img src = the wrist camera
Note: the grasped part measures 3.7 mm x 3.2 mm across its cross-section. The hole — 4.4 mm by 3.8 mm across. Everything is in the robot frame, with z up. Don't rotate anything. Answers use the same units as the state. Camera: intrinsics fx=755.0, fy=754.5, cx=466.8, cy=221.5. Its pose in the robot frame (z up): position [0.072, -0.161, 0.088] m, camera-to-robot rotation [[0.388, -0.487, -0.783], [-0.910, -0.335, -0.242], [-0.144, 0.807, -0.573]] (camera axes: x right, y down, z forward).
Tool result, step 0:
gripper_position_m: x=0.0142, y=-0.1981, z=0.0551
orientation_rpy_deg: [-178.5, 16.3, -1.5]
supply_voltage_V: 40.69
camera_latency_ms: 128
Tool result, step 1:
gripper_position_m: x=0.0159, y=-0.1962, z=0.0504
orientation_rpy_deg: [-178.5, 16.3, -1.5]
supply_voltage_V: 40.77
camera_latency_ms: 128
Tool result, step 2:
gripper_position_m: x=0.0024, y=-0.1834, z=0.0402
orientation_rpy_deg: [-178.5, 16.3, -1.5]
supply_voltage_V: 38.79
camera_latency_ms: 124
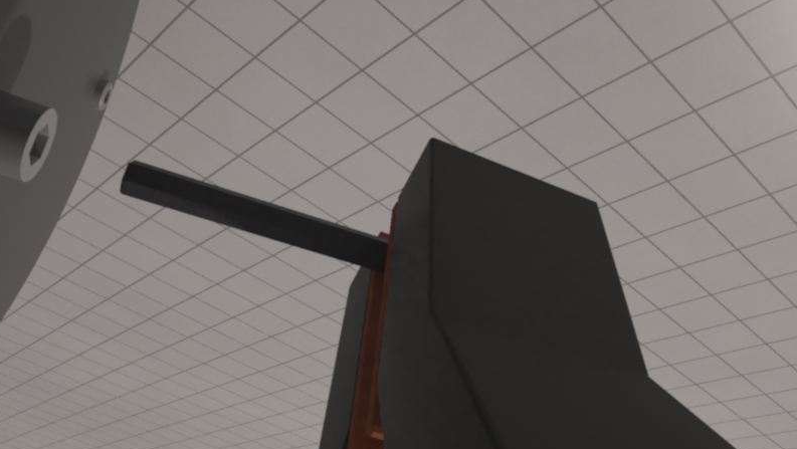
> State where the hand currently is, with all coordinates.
x=0.0024, y=-0.1834, z=0.0402

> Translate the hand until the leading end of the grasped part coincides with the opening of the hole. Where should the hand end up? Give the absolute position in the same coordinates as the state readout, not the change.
x=0.0020, y=-0.1752, z=0.0398

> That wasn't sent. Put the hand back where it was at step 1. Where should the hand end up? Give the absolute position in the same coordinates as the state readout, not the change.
x=0.0159, y=-0.1962, z=0.0504
